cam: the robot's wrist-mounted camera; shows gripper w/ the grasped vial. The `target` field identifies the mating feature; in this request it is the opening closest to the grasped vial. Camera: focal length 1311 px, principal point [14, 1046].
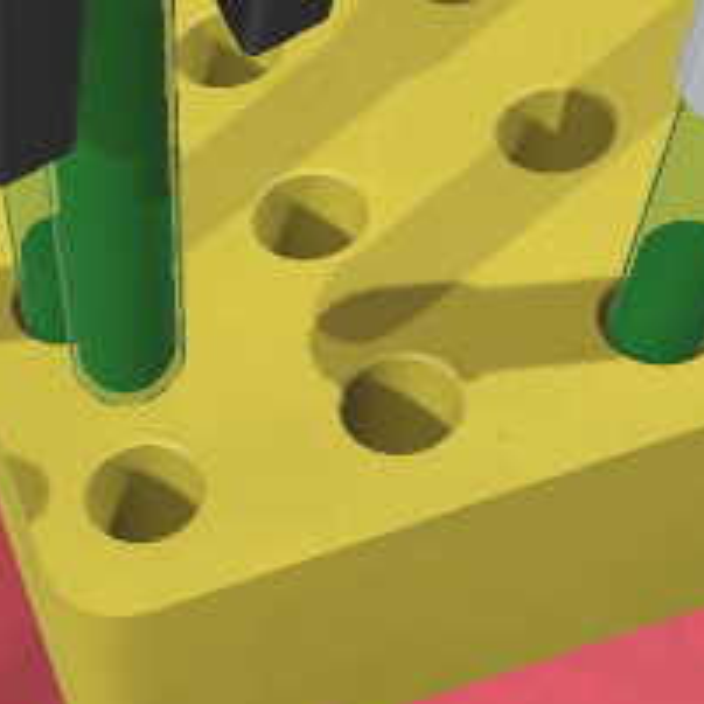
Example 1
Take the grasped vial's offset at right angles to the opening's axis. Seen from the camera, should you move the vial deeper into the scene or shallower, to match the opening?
Shallower
